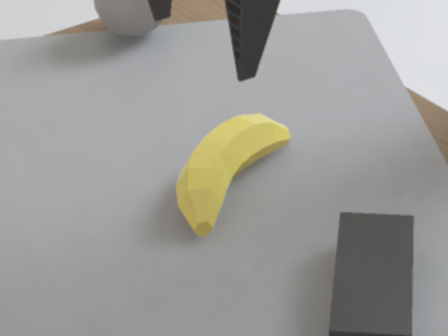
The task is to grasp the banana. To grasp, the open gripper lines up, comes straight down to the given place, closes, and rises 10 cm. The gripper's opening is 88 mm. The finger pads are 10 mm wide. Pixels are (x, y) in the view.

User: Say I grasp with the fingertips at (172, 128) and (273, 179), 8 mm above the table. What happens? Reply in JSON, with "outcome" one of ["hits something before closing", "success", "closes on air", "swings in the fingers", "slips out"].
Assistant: {"outcome": "success"}
